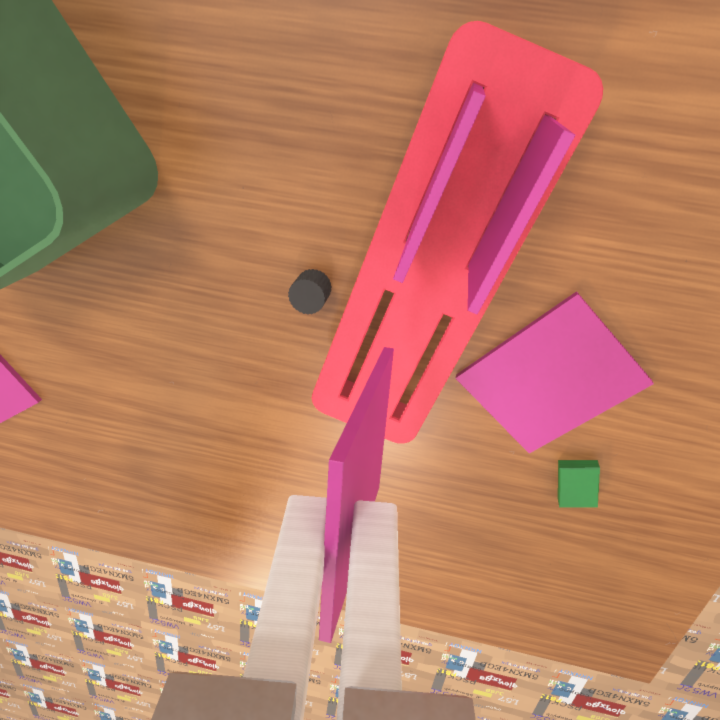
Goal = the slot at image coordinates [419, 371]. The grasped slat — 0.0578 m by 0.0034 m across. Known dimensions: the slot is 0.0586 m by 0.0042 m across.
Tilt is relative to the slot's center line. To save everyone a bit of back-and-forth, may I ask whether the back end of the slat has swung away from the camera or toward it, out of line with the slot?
Toward
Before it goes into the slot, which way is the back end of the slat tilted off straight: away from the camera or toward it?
The back end is tilted 5.8° toward the camera.
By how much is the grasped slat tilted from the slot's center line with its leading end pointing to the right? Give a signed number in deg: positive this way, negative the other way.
+3.1
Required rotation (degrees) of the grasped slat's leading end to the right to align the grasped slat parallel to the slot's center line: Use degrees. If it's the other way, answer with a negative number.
-3.1
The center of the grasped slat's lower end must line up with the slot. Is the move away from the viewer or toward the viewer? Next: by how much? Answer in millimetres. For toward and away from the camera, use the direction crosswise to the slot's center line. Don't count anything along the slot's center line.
away, 4.7 mm
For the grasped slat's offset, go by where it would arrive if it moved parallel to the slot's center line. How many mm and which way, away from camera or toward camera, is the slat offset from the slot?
4.7 mm toward the camera.
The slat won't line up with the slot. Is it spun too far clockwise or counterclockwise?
It's spun 17.2° too far counterclockwise.
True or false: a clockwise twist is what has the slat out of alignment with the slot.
False
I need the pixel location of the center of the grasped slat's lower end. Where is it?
(381, 421)
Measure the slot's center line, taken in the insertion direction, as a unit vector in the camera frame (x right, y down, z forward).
[0.18, -0.48, 0.86]
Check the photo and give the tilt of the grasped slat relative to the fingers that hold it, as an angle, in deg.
10.3°
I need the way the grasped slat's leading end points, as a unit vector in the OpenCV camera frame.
[0.21, -0.38, 0.90]
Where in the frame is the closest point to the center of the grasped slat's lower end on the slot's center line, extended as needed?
(408, 437)
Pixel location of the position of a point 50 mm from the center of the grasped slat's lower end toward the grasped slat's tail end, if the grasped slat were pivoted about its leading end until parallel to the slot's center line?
(354, 528)
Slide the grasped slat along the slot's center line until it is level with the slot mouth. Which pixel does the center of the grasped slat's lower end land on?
(397, 357)
